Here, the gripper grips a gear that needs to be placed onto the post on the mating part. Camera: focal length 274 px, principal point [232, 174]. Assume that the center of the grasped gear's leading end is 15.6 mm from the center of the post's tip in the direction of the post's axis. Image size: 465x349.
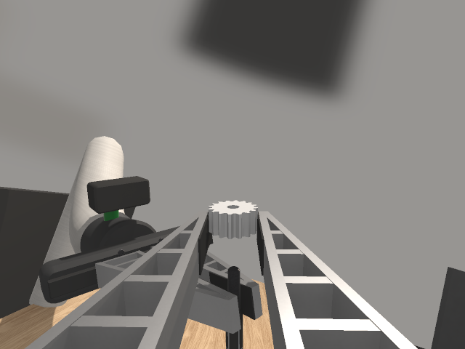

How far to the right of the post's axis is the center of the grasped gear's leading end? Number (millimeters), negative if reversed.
-0.1
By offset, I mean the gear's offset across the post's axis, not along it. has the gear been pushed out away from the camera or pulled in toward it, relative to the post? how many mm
pushed out away from the camera, 10.9 mm
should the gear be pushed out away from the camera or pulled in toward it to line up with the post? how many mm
pulled in toward the camera, 10.9 mm
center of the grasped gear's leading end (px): [233, 229]
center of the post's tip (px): [233, 268]
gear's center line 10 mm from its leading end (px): [233, 210]
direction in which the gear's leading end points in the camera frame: [0.01, 0.99, 0.17]
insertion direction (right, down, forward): [0.01, 0.98, 0.17]
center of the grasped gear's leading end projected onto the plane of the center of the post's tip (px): [233, 257]
